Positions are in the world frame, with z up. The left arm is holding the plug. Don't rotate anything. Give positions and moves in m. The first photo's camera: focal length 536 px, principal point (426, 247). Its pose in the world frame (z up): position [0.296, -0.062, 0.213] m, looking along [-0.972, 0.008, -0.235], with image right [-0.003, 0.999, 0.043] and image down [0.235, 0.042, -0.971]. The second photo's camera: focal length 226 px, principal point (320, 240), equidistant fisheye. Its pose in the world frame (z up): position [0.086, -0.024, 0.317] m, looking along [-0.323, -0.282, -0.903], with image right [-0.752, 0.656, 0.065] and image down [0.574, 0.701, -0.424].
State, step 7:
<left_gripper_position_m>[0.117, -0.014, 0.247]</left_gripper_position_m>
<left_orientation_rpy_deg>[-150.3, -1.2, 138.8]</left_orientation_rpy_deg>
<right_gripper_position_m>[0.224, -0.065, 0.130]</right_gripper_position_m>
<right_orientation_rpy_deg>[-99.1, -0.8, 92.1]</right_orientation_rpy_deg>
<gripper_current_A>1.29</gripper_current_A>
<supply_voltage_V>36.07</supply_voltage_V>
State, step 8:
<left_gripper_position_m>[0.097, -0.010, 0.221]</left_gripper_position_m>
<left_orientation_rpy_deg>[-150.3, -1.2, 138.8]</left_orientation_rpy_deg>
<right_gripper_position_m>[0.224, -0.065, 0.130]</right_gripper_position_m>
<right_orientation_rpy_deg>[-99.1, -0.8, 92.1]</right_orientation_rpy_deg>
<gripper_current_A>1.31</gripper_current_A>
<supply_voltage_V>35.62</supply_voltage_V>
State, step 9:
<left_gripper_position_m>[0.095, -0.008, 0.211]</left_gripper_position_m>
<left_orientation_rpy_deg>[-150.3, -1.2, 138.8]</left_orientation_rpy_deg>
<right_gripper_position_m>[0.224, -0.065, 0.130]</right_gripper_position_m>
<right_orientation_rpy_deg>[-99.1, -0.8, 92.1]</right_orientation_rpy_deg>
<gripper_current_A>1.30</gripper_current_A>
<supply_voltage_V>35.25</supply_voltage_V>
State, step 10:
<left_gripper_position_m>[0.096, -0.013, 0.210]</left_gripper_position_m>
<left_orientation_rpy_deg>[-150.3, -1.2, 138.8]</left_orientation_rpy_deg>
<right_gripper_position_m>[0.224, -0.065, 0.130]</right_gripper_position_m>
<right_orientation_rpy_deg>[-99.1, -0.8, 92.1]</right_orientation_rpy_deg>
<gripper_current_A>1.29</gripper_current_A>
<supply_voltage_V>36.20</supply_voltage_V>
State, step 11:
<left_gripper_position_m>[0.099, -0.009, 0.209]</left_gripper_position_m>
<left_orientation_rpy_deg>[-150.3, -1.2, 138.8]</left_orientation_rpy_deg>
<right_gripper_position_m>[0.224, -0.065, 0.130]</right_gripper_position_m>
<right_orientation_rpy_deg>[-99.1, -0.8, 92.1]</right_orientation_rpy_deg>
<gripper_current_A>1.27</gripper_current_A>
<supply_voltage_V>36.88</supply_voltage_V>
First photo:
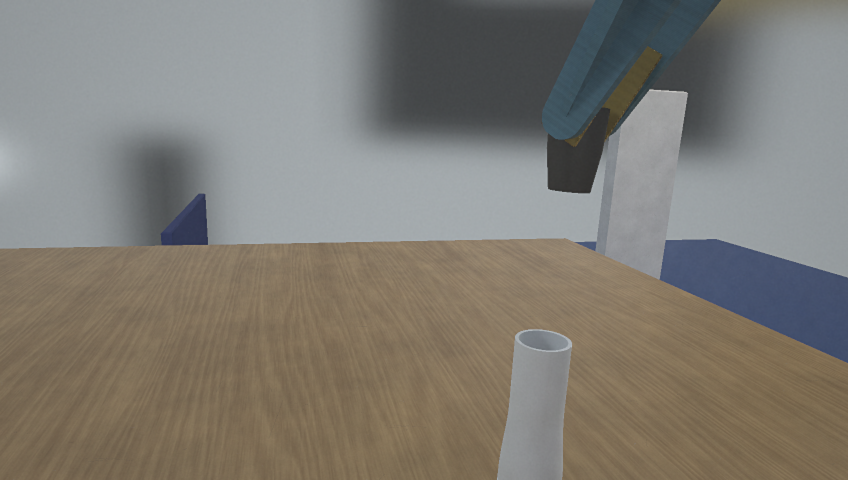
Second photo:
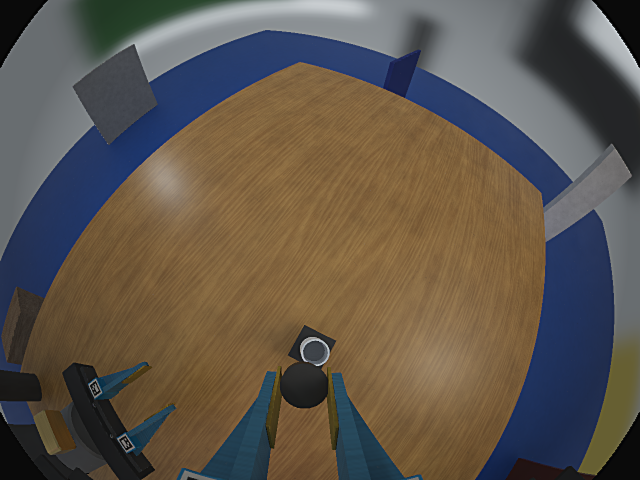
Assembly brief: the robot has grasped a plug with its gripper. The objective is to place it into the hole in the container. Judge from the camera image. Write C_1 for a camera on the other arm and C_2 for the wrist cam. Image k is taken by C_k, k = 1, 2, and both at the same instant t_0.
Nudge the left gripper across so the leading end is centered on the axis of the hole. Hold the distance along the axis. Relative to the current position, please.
[-0.014, 0.000, 0.000]
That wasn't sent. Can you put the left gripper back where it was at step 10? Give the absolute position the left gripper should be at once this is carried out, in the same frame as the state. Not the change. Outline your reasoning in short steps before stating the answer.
Now at [0.099, -0.009, 0.209]
Move by [-0.003, -0.004, 0.001]
x: 0.099 - 0.003 = 0.096
y: -0.009 - 0.004 = -0.013
z: 0.209 + 0.001 = 0.210
=> [0.096, -0.013, 0.210]
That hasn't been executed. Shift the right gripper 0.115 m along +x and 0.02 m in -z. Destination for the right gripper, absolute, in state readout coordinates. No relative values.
[0.339, -0.065, 0.110]
